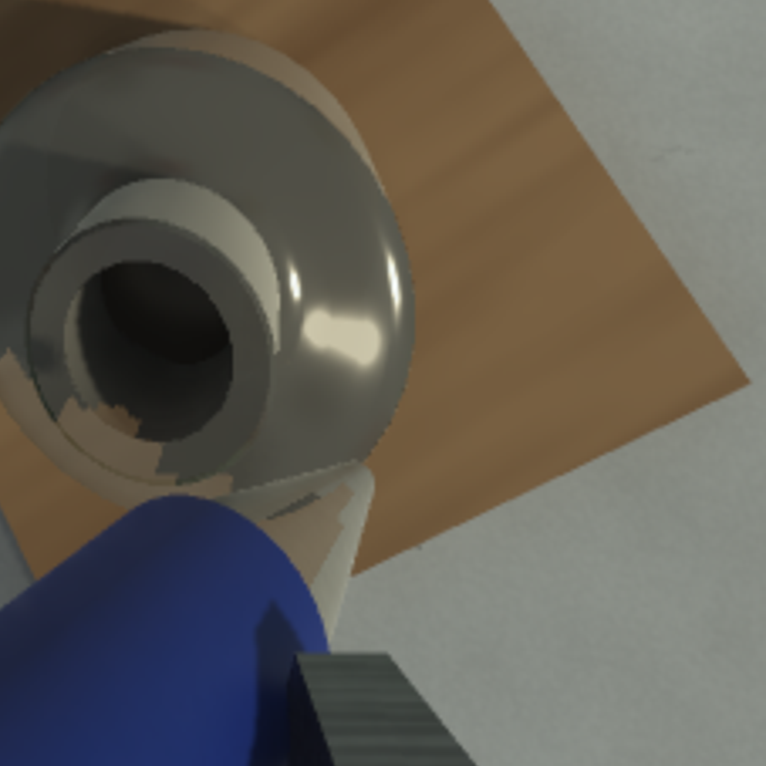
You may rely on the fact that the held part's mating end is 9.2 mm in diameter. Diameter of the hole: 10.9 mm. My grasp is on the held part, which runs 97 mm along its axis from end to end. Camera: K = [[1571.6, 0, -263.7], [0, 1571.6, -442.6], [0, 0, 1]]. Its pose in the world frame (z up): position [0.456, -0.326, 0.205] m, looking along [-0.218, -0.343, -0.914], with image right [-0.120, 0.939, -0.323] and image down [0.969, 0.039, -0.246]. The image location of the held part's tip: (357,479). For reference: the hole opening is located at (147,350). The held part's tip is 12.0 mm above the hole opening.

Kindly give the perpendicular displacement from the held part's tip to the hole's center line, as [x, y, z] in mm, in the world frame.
[-1.9, -12.6, 0.0]
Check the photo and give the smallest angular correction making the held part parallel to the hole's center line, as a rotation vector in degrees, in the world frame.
[-17, -4, 0]
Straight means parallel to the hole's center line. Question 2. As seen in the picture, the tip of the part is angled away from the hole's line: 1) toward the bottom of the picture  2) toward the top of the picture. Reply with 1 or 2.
2
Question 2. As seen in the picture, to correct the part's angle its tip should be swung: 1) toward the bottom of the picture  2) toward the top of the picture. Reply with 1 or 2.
1
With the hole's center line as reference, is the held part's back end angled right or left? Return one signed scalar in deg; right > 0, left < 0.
-18
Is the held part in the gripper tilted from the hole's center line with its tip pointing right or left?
Right
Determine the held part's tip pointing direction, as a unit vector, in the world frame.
[-0.07, 0.30, -0.95]
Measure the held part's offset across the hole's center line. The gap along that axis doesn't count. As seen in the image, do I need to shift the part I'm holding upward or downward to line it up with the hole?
upward
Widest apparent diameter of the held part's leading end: 40 px
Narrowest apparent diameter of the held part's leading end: 30 px
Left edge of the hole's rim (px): (63,344)
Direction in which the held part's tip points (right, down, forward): [0.59, 0.18, 0.79]
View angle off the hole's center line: 13 degrees
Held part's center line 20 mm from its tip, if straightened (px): (374,610)
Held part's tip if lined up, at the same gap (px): (129,394)
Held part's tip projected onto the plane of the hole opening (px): (350,424)
